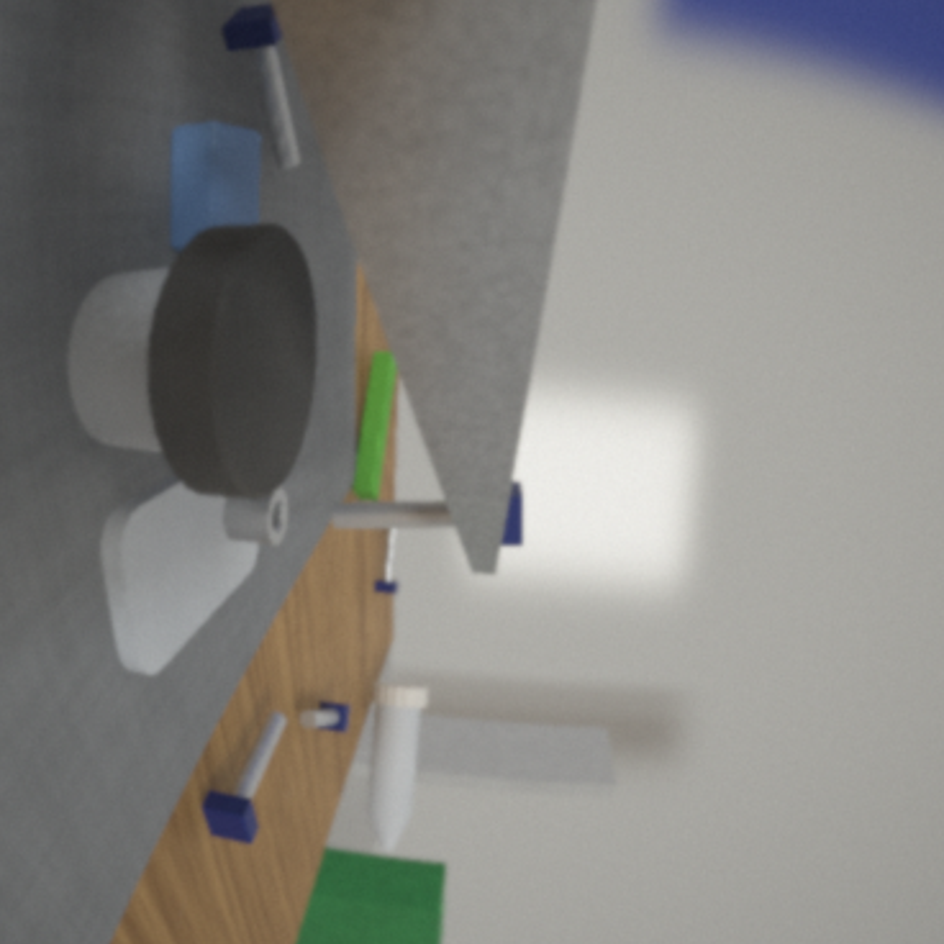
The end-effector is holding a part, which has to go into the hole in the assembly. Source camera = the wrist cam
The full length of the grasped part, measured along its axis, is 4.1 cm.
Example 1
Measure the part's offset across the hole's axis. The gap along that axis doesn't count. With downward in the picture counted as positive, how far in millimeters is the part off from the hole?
-1.4 mm
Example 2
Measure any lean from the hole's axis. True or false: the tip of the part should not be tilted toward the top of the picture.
False
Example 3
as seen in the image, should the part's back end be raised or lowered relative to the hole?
it should be lowered.
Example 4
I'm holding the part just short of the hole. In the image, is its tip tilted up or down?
Down
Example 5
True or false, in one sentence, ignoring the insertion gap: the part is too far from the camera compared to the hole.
True, it is too far from the camera.
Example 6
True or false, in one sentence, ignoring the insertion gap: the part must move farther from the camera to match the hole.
False, it must not move farther from the camera.
